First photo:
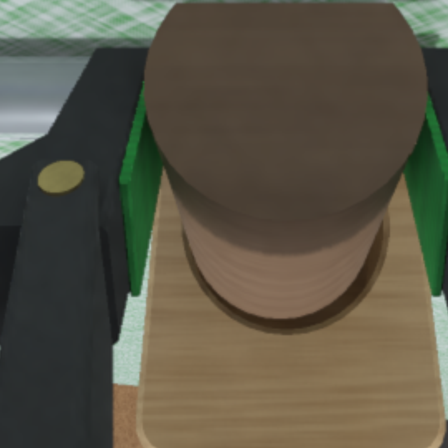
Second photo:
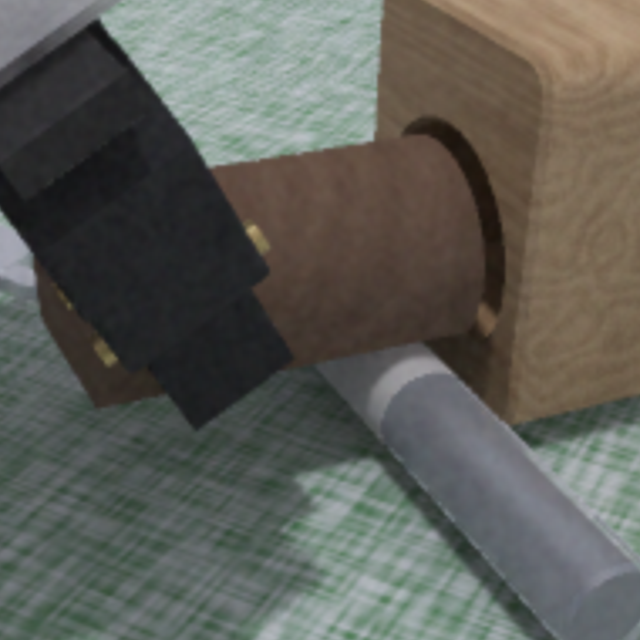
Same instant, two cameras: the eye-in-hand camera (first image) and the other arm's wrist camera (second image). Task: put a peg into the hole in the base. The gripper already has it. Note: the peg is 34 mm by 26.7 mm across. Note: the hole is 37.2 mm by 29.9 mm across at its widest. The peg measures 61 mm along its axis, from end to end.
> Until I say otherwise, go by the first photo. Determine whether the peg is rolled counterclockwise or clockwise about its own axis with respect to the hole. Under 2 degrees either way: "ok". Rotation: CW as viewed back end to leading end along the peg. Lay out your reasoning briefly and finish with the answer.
Across its leading end, its midline runs from [188, 215] to [370, 215]
Matched to the hole, that would run from [188, 215] to [370, 215]
So it's rolled about 0°
Answer: ok
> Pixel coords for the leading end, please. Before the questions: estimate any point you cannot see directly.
[279, 215]
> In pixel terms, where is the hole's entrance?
[285, 216]
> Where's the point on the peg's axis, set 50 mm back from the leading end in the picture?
[283, 109]
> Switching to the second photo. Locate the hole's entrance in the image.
[441, 236]
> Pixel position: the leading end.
[429, 239]
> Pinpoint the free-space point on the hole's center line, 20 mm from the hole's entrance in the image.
[329, 257]
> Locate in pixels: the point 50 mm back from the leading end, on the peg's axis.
[136, 293]
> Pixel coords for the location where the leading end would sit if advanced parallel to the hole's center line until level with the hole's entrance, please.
[444, 237]
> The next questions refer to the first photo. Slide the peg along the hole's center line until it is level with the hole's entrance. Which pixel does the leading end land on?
[279, 219]
